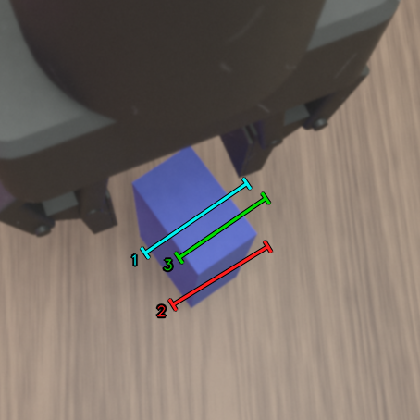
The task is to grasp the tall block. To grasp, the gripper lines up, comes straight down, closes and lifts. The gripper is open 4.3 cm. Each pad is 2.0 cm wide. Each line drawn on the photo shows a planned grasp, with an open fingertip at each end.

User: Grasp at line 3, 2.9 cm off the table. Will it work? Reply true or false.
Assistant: false
